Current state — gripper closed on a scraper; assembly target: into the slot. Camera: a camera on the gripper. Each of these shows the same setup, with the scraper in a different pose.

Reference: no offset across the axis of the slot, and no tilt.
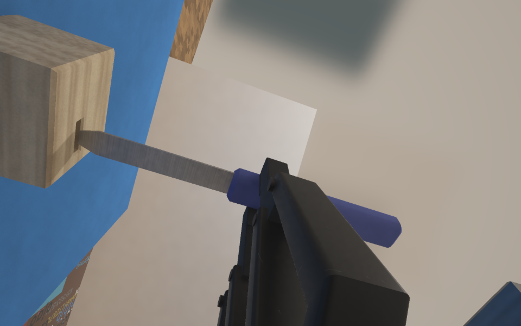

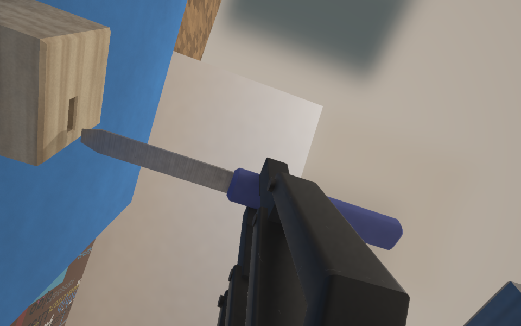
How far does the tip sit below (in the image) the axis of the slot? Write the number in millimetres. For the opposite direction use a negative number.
7
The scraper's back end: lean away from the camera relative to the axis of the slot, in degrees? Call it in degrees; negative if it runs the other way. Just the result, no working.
0.0
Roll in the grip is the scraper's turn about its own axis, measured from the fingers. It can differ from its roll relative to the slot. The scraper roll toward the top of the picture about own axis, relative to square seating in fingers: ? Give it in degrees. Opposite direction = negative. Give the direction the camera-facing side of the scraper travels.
0.0
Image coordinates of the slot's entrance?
(72, 116)
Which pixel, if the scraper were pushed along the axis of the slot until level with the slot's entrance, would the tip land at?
(71, 132)
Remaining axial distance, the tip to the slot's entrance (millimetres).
4 mm

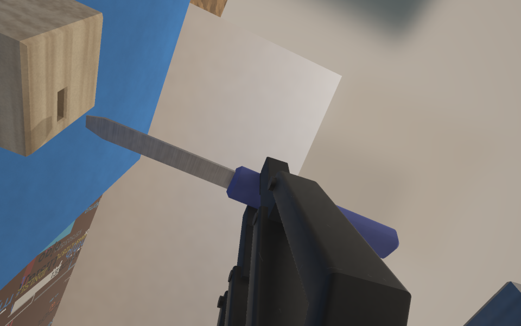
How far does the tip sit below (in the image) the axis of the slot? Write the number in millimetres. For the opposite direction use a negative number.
2
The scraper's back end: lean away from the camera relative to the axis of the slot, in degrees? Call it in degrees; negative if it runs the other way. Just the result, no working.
0.0
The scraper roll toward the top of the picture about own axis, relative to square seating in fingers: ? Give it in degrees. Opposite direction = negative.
-12.3
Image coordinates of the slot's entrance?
(62, 106)
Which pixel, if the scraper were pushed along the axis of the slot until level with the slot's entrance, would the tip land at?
(61, 111)
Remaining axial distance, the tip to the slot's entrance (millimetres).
11 mm

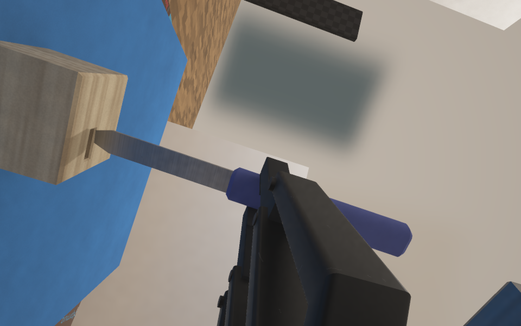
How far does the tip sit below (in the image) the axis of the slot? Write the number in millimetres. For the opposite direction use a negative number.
-4
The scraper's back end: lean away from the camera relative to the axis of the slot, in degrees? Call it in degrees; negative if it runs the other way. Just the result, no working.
-6.6
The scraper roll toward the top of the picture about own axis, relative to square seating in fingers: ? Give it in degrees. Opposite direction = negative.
6.9
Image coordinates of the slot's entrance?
(90, 144)
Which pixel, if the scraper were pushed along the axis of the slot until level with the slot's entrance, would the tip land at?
(92, 135)
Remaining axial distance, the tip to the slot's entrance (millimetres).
1 mm

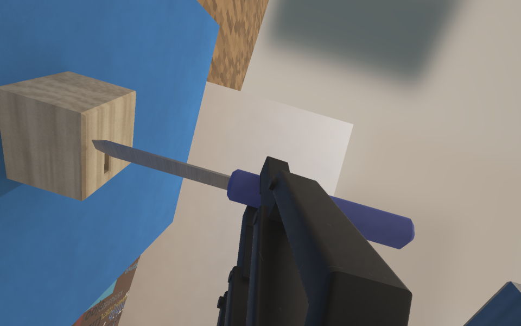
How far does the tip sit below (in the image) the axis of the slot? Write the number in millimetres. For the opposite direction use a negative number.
-6
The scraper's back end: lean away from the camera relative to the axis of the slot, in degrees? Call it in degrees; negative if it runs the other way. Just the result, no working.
-0.5
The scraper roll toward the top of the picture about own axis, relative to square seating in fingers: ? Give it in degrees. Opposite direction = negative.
-27.5
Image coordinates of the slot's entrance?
(107, 161)
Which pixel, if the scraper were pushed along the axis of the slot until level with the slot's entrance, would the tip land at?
(87, 142)
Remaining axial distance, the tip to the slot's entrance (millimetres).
3 mm

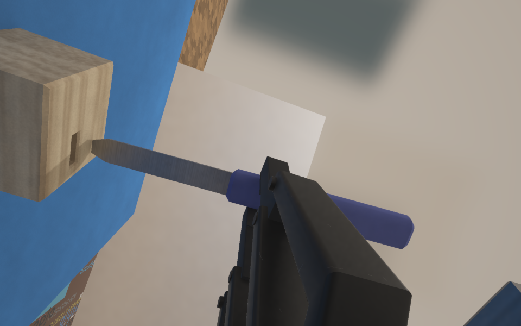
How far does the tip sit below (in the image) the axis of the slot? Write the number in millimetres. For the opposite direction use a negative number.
-4
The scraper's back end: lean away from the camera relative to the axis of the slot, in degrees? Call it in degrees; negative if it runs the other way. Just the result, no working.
-8.1
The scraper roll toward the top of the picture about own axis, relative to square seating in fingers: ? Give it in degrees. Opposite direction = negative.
10.7
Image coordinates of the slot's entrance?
(74, 150)
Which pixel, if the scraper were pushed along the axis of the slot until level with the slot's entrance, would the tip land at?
(91, 145)
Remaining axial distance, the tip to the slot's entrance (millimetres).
0 mm

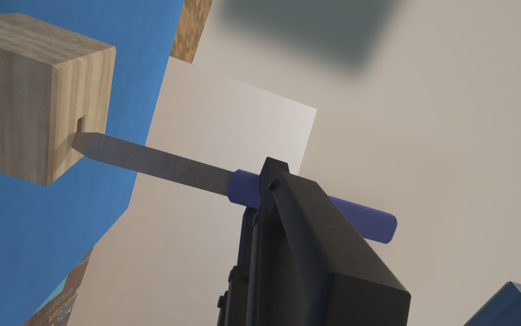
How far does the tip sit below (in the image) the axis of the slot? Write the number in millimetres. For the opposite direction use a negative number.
3
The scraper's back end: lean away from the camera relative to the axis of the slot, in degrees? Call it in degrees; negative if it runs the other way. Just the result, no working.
3.3
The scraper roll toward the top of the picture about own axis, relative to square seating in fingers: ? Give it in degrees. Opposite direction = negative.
20.9
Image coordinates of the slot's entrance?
(79, 134)
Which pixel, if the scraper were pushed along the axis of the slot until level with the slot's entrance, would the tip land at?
(73, 139)
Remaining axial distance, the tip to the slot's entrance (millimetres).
0 mm

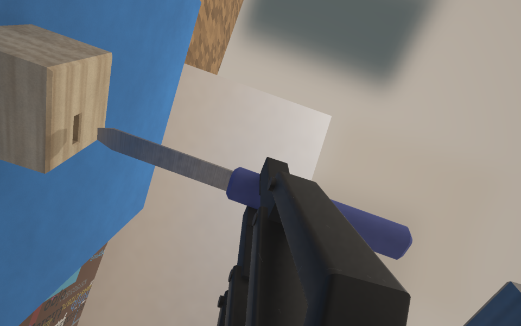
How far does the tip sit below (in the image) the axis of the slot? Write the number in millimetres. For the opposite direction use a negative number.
-2
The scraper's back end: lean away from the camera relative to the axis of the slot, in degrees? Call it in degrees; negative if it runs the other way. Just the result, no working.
-5.9
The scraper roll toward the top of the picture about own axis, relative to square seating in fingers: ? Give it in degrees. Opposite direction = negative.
-3.0
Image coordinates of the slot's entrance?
(77, 130)
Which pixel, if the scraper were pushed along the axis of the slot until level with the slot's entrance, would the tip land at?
(75, 126)
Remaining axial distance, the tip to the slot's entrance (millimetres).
11 mm
